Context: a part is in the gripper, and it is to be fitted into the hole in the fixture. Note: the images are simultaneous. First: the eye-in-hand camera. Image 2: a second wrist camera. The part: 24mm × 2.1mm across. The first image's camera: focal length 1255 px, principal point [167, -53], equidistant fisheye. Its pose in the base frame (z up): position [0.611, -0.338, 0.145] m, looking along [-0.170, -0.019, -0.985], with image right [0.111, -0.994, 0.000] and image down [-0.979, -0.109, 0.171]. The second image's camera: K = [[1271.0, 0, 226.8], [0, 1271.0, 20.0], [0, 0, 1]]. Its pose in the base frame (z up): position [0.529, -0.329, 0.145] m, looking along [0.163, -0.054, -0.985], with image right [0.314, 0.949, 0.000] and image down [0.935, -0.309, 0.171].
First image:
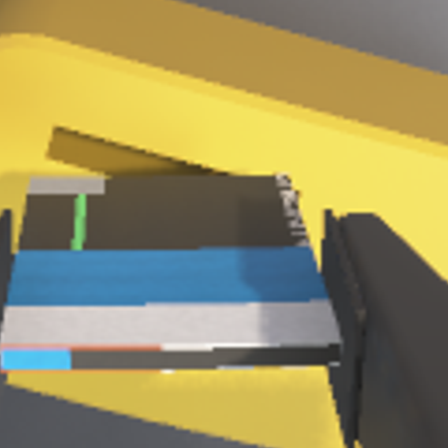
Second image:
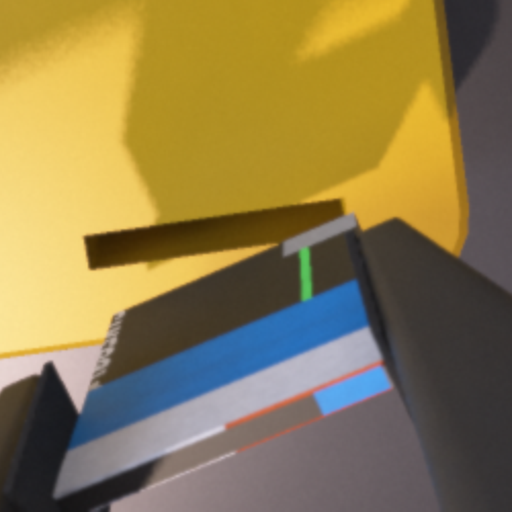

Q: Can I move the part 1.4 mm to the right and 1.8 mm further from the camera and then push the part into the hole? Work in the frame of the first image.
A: Not yet. Turn the part 16° clockwise, as seen from its rear end. Then make that move, and guide it straight in.
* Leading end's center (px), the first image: [159, 185]
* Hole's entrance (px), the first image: [173, 175]
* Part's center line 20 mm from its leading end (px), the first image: [166, 282]
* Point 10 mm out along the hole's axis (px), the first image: [174, 213]
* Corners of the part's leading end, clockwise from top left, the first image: [30, 176], [288, 173], [287, 194], [31, 196]
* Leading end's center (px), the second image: [237, 273]
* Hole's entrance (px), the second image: [216, 234]
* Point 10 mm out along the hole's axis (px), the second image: [215, 272]
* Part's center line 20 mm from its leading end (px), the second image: [228, 366]
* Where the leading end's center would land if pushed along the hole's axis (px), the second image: [236, 244]
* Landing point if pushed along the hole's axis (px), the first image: [160, 159]

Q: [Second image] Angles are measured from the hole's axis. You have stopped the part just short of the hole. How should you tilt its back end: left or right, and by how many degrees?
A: Right, 2°

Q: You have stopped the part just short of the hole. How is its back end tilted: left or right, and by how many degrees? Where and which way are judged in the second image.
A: Left, 2°
